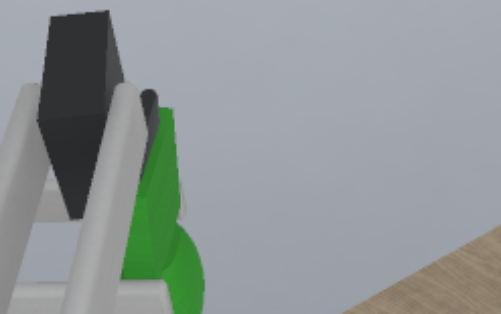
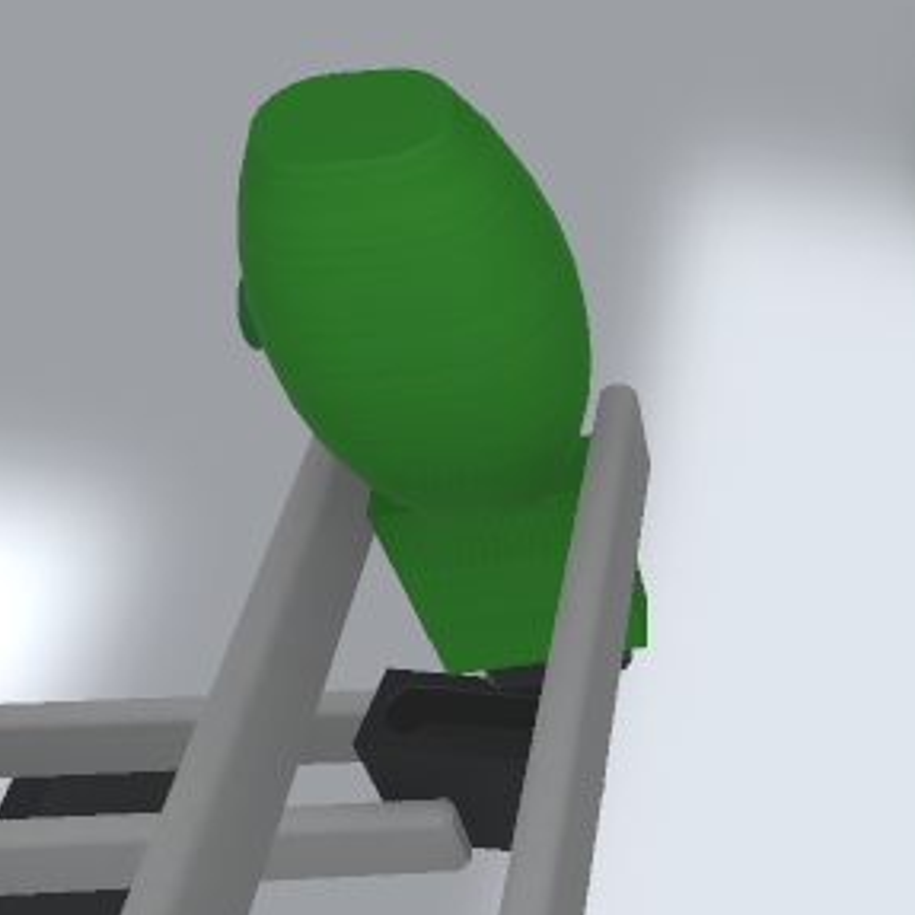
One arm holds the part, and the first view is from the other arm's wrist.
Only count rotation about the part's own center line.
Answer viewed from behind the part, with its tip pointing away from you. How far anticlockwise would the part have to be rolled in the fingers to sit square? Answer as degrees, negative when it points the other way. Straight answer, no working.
-6

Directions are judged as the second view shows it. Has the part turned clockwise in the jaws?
No

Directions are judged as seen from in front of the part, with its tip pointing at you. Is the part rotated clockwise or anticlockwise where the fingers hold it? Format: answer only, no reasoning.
Clockwise

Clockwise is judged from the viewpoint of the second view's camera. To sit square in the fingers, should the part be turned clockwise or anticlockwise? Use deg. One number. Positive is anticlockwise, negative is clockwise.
-6
